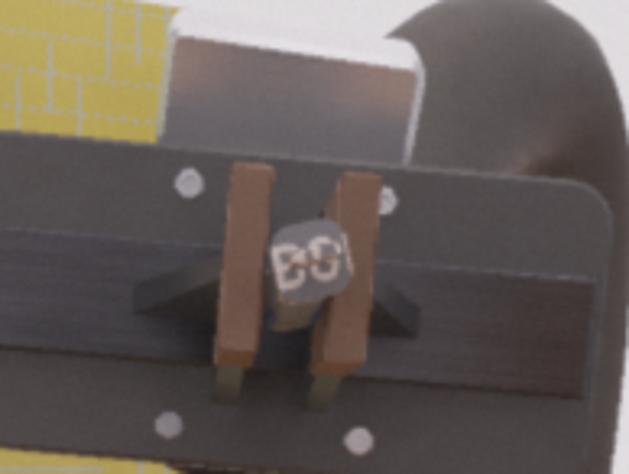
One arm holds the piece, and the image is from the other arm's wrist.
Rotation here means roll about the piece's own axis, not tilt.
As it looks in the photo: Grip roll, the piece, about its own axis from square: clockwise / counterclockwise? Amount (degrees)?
17.3° counterclockwise
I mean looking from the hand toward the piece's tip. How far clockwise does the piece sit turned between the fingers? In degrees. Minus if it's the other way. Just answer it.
17.3
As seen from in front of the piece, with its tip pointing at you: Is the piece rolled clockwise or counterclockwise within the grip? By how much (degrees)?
17.3° counterclockwise
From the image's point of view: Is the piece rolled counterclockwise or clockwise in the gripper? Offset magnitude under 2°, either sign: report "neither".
Counterclockwise
